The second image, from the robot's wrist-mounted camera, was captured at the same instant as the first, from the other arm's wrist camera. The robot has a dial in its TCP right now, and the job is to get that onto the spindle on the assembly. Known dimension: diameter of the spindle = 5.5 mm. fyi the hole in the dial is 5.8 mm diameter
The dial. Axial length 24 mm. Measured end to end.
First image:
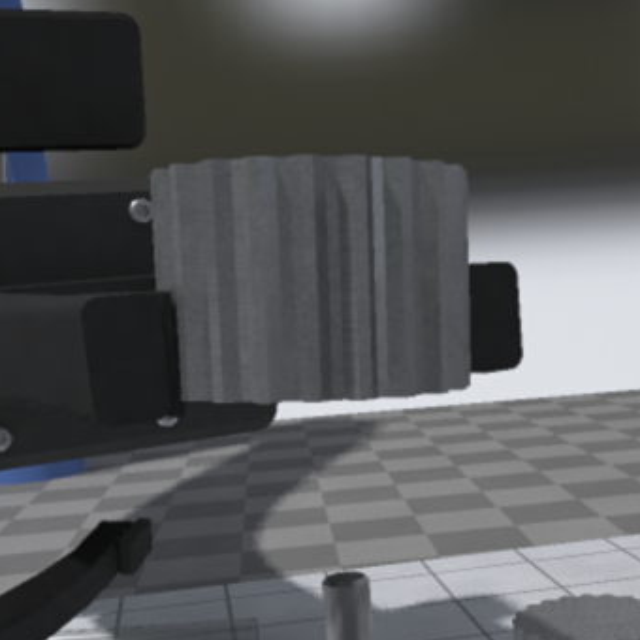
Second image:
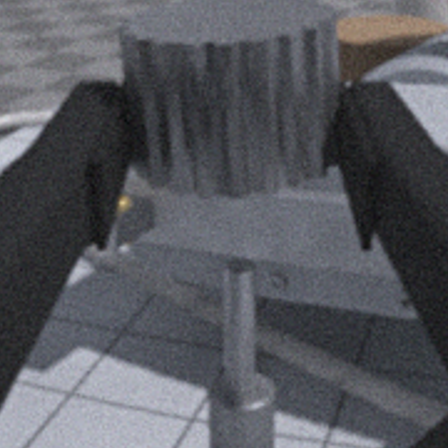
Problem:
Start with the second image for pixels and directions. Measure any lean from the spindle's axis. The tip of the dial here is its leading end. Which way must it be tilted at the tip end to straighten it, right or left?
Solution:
left
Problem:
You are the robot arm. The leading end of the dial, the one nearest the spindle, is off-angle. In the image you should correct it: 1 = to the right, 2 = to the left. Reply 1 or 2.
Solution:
2
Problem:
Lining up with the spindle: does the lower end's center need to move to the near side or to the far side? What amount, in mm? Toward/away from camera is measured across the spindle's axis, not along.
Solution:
Far side, 3 mm
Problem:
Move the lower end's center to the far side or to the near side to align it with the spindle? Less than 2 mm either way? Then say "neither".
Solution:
Far side
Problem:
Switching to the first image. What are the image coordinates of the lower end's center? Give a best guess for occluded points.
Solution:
(318, 389)
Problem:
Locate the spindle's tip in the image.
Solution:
(345, 576)
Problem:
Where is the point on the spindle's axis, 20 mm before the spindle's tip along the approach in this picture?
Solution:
(331, 403)
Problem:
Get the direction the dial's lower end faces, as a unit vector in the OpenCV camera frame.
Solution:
[0.02, 0.99, 0.15]
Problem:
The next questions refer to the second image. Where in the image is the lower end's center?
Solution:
(237, 156)
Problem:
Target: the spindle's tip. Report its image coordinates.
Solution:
(239, 263)
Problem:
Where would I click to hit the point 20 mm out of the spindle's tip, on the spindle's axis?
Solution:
(237, 158)
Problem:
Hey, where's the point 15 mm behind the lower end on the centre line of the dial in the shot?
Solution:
(231, 69)
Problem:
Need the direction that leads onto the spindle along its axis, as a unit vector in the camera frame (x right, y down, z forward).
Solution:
[0.02, 0.98, 0.20]
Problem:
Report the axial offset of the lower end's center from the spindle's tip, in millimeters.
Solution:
21 mm
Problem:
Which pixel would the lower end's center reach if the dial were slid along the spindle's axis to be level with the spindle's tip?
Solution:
(239, 271)
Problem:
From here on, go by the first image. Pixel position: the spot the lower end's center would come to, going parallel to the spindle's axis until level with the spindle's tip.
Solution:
(333, 571)
